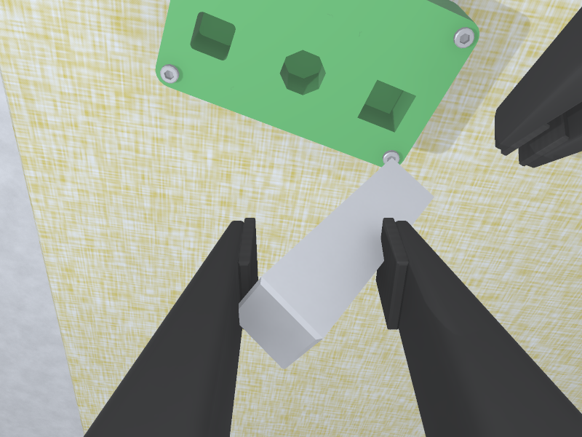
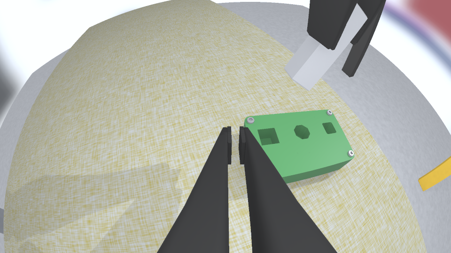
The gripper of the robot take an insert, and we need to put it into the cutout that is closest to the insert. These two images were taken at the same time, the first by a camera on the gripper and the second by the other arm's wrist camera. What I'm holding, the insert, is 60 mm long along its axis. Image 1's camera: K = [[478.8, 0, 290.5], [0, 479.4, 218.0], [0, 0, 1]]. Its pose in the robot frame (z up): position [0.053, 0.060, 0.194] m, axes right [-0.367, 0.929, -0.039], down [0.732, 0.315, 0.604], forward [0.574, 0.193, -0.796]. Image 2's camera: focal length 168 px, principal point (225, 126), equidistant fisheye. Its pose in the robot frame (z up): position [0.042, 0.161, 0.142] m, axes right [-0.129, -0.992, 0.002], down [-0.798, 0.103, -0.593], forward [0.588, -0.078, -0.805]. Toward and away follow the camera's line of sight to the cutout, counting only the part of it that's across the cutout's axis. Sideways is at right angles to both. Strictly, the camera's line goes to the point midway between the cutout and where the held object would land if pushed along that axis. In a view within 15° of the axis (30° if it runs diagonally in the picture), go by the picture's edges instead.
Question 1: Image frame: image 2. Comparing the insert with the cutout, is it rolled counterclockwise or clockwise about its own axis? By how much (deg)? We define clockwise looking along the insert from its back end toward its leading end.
clockwise, 9 degrees
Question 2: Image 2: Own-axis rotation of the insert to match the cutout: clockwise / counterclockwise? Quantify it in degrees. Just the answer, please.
counterclockwise, 9 degrees
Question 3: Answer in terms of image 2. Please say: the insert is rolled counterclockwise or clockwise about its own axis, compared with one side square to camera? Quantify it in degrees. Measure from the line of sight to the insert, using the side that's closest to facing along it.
counterclockwise, 34 degrees
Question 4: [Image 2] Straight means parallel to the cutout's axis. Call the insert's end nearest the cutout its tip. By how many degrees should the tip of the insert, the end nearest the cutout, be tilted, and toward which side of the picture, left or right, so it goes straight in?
20° to the right
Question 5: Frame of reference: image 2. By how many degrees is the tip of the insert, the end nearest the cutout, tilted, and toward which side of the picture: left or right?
20° to the left
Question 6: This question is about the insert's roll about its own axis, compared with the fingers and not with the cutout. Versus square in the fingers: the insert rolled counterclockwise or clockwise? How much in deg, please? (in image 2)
clockwise, 32 degrees
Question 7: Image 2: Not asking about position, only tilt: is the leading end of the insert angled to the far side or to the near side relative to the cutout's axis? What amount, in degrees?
near side, 23 degrees
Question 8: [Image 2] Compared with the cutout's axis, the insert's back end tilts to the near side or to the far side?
far side
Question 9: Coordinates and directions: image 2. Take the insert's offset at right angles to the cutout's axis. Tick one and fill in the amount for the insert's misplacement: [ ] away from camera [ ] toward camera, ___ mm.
Away from camera, 2.6 mm
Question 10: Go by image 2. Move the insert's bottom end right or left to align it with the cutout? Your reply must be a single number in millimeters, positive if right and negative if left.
-4.4
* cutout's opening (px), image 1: (386, 106)
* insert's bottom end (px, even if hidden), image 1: (396, 193)
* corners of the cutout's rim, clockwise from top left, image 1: (377, 79), (416, 95), (394, 132), (357, 117)
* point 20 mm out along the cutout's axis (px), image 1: (393, 131)
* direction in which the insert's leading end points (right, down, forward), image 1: [0.54, -0.44, 0.72]
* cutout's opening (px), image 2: (268, 136)
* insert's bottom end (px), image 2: (295, 79)
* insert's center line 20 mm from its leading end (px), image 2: (316, 54)
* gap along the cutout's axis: 60.7 mm
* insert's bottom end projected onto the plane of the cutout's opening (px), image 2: (274, 135)
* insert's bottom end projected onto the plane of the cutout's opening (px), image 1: (374, 101)
